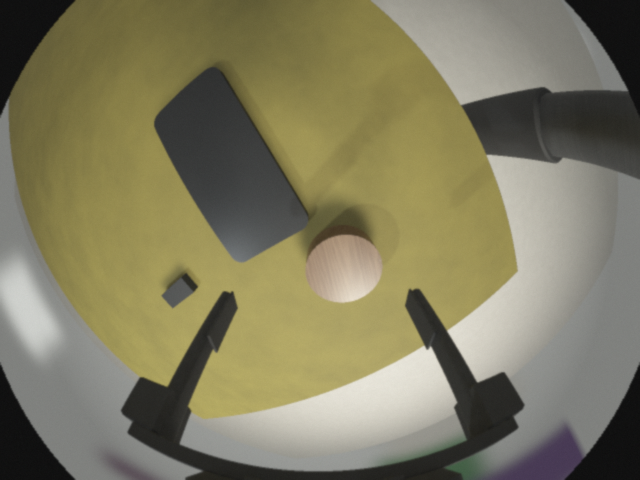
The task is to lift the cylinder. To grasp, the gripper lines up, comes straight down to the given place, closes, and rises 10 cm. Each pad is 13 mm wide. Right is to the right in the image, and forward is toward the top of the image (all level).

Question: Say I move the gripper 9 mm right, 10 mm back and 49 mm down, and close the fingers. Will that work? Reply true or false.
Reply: true

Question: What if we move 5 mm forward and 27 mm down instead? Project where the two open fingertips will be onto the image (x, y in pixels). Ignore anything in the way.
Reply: [247, 271] and [394, 269]

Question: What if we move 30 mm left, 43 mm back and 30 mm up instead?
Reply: [198, 371] and [358, 382]

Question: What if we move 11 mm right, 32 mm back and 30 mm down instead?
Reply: [268, 309] and [398, 306]

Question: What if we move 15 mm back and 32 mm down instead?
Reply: [253, 289] and [388, 288]
